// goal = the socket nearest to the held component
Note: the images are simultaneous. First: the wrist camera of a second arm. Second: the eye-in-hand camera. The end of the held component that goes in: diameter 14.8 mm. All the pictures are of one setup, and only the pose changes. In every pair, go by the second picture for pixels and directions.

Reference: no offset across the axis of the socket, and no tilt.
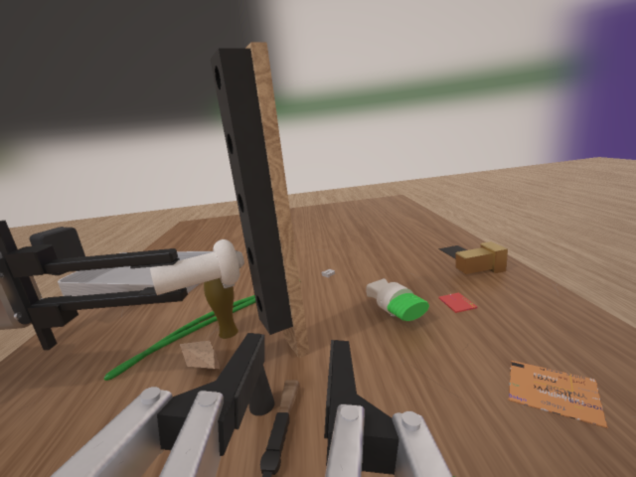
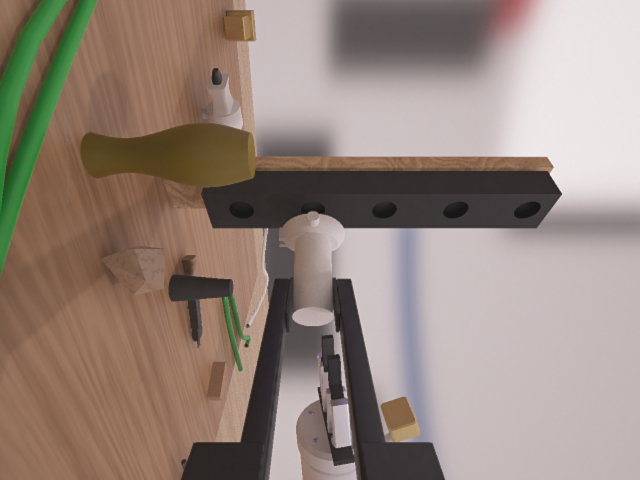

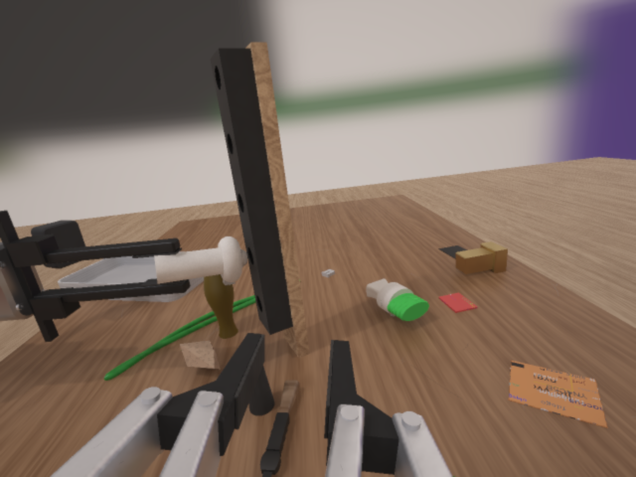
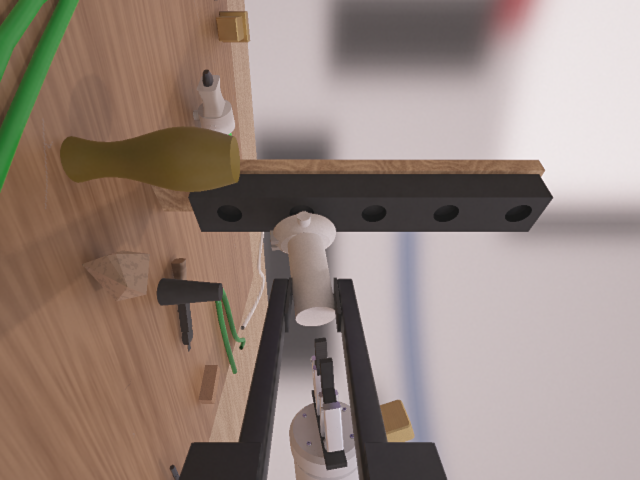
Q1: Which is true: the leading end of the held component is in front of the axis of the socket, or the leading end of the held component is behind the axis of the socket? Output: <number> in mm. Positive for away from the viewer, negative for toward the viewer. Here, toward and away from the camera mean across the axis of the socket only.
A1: 0.0
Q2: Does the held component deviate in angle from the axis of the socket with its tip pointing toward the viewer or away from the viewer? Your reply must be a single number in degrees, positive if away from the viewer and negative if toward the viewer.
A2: 0
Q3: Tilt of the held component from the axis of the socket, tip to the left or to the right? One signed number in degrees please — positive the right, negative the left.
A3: -7
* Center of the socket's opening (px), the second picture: (301, 213)

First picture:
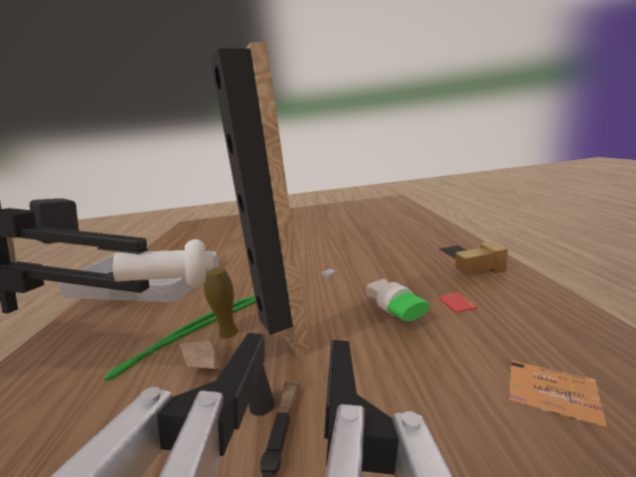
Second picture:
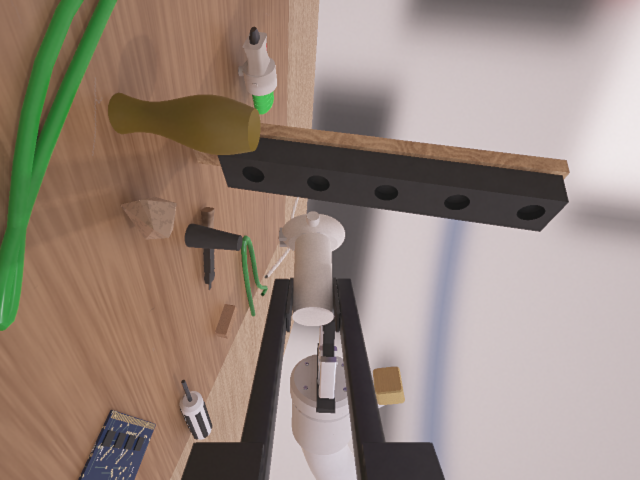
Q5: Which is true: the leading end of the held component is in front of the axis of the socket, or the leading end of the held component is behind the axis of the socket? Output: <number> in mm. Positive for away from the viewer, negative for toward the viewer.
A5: -2.0
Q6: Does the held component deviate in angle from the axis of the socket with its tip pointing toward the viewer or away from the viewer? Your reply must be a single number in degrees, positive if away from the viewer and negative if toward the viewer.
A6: 9
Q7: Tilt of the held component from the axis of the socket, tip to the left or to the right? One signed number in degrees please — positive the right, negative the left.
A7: -10
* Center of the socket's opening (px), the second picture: (318, 183)

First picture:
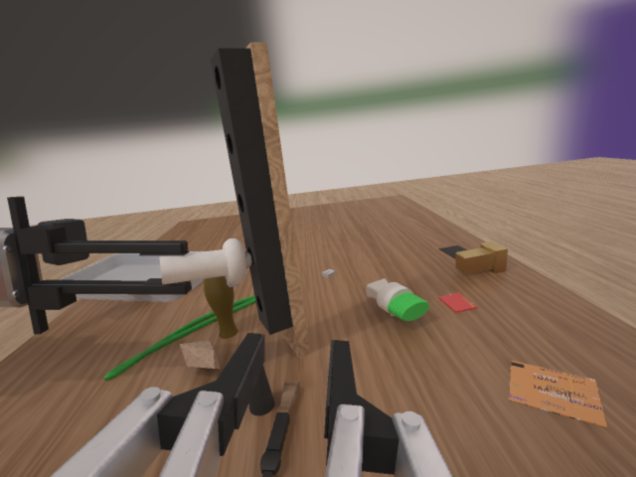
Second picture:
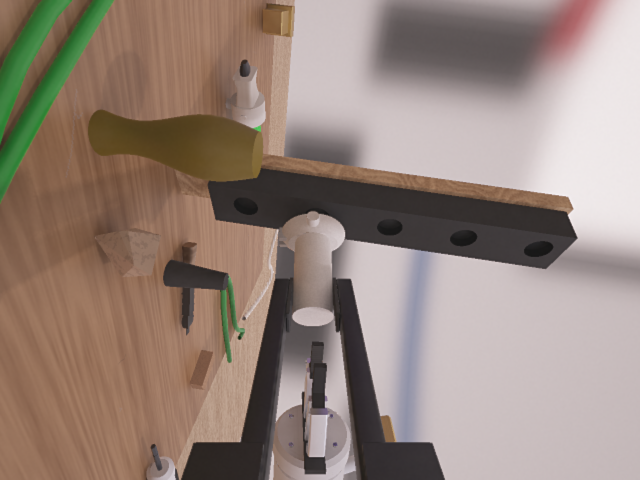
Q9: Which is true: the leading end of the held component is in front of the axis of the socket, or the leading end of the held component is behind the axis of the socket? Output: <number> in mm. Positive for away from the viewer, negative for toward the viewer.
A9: 0.8
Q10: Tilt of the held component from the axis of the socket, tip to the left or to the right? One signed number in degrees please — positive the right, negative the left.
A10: -8
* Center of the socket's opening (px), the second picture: (317, 216)
